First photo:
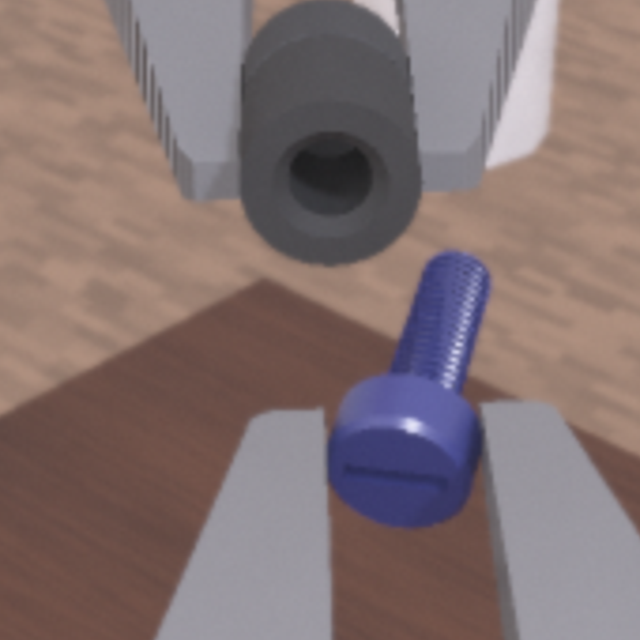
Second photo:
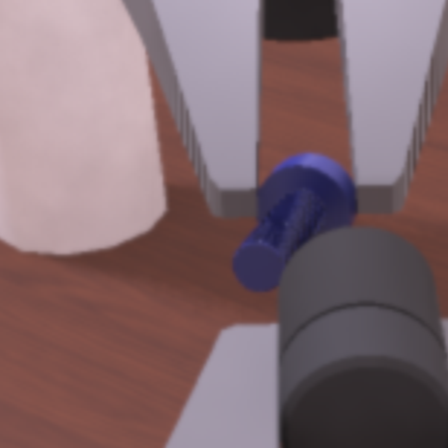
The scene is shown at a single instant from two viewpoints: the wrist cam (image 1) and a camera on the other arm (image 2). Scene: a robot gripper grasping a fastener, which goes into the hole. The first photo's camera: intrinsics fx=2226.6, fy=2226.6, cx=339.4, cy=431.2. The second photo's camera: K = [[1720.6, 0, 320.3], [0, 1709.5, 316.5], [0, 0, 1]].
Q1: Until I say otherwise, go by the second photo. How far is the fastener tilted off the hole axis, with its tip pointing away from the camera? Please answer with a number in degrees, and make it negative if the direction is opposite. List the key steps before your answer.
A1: Tip at (258, 267)
20 mm back along its center line: (303, 209)
If it were straight, that would be at (259, 182)
The difference has a component of 24.8 px away from the camera
At about 7.57 px/mm, that's 24.8 / 7.57 = 3.3 mm
Its back end leans asin(3.3 / 20) = 9° that way, so its tip points toward the camera
=> -9

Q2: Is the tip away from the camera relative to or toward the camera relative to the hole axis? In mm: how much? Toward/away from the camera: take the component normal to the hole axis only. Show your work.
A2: The second photo: tip at (258, 267), hole at (356, 295)
The first photo: tip at (457, 277), hole at (330, 185)
Let g be the gap along the axis, d the offset away from the second photo's camera, and s the offset to the right in the second photo
s ≈ -10.1 mm
In the second photo it looks 3.8 mm out along the axis: 0.51 g - 0.86 d - 0.05 s = 3.8
In the first photo it looks 8.0 mm out along the axis: 0.44 g + 0.9 d - 0.01 s = 8.0
Solving: g = 11.7 mm, d = 3.1 mm
=> away, 3.1 mm

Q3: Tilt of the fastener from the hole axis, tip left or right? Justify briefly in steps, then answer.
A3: Tip at (258, 267)
20 mm back along its center line: (303, 209)
If it were straight, that would be at (259, 182)
The difference has a component of 43.4 px right
At about 8.57 px/mm, that's 43.4 / 8.57 = 5.1 mm
Its back end leans asin(5.1 / 20) = 15° that way, so its tip points left
=> left
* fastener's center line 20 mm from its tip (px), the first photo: (408, 438)
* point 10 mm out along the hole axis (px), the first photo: (333, 239)
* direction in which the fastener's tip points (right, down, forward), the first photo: [0.23, -0.66, 0.72]
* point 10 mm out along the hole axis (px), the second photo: (353, 246)
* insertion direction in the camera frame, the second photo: [0.02, 0.52, -0.85]
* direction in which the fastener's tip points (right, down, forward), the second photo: [-0.23, 0.37, -0.90]
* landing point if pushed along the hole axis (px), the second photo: (257, 324)
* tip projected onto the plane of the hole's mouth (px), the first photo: (448, 213)
